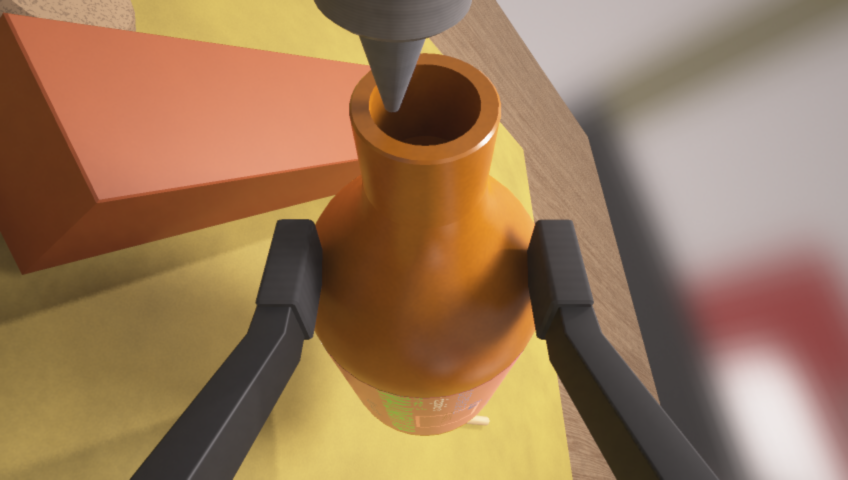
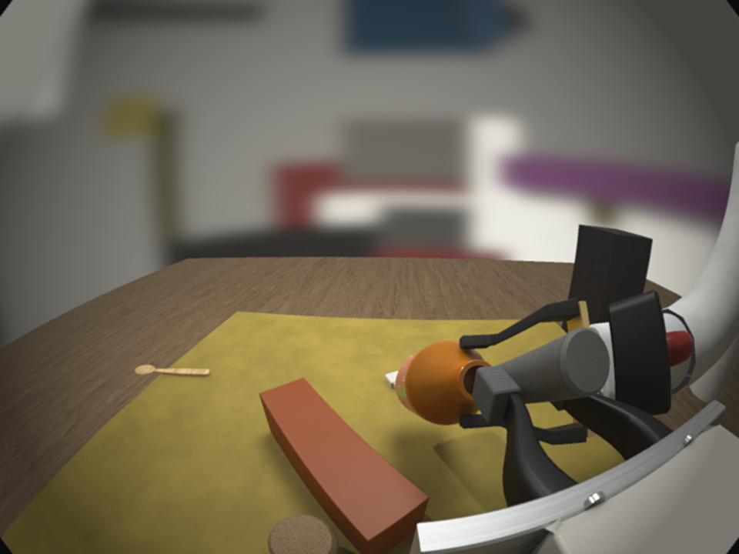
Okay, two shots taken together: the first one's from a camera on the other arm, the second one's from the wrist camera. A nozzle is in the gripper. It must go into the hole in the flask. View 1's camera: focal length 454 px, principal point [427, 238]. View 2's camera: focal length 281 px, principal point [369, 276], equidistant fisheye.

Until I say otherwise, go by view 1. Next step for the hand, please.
Tilt the nozzle's back end 4.0° left, pivoting on its leading end. Move the nozzle 5 mm right. Then slide it straight in.
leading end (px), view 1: [391, 107]
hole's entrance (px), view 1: [425, 102]
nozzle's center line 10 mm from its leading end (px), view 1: [392, 43]
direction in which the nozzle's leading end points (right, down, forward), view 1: [-0.07, 0.52, 0.85]
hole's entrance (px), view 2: [478, 380]
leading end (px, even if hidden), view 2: [480, 389]
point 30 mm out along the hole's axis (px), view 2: [504, 378]
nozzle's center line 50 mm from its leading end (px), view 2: [529, 378]
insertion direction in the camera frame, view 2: [0.00, 0.38, 0.93]
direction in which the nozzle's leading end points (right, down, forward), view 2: [0.03, 0.44, 0.90]
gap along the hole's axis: 0 mm
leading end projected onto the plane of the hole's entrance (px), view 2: [480, 389]
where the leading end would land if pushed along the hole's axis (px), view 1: [392, 108]
